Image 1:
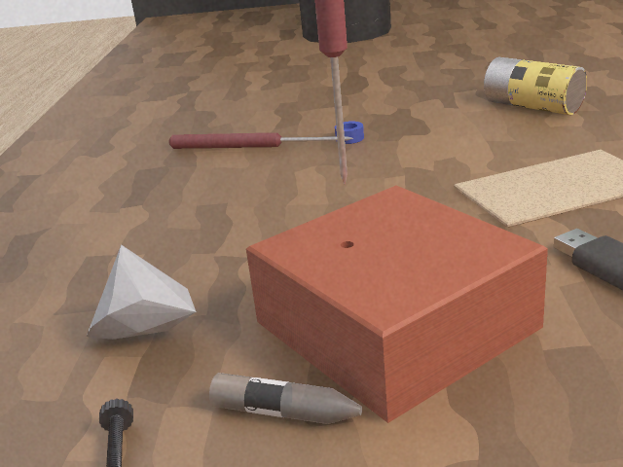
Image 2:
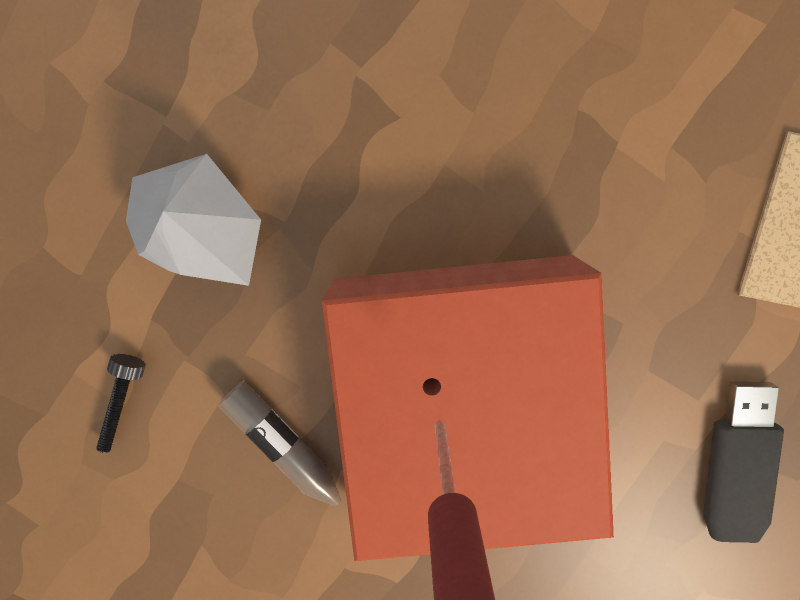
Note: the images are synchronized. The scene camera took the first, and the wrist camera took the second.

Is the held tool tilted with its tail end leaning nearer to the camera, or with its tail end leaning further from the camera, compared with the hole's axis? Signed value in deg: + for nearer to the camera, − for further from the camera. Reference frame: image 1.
0

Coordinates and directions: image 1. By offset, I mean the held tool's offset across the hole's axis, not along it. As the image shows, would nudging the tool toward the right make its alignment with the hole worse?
Yes

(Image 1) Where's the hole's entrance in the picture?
(347, 244)

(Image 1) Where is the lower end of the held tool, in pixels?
(344, 184)

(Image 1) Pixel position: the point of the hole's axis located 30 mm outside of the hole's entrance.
(339, 157)

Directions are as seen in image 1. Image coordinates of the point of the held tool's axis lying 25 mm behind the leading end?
(338, 106)

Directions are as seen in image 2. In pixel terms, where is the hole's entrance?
(431, 386)

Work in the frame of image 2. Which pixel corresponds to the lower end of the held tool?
(438, 420)

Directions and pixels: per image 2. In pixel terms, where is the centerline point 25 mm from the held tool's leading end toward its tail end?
(445, 470)

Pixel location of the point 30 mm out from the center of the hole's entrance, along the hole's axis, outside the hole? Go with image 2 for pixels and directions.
(438, 433)

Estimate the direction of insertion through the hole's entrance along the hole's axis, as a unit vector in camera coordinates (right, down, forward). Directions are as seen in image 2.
[0.00, -0.20, 0.98]

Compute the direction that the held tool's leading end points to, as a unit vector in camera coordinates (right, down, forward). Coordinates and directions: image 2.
[0.00, -0.20, 0.98]

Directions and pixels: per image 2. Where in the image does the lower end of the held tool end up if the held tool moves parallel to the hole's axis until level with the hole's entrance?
(434, 389)

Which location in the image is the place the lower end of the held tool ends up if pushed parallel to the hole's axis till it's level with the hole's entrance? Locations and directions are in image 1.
(349, 244)
